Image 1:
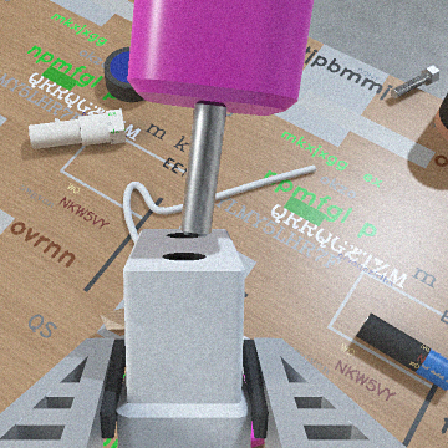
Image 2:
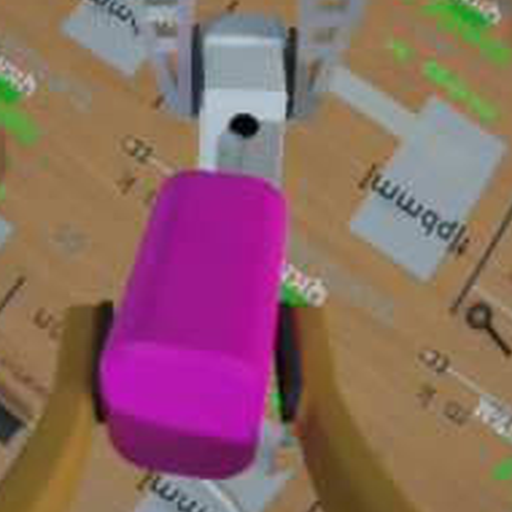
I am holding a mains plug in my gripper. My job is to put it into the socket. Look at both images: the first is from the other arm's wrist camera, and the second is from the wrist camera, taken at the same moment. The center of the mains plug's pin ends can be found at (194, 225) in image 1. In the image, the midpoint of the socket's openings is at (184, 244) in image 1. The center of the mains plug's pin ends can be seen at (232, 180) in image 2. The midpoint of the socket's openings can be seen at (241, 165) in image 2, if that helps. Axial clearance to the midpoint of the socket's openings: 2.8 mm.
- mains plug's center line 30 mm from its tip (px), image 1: (219, 18)
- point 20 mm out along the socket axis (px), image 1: (184, 110)
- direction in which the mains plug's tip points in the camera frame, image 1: [-0.12, 0.95, 0.28]
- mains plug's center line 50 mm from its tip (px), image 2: (189, 379)
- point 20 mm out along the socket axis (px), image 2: (241, 230)
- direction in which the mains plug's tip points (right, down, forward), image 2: [0.21, -0.54, 0.82]
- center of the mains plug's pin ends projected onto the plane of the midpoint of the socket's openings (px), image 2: (233, 171)
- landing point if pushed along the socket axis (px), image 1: (194, 243)
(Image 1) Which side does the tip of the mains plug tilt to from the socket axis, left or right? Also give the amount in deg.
left, 6.7°
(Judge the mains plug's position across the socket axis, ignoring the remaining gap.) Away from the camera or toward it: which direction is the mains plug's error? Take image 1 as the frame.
Away from the camera.
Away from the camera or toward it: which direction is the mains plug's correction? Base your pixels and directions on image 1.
Toward the camera.
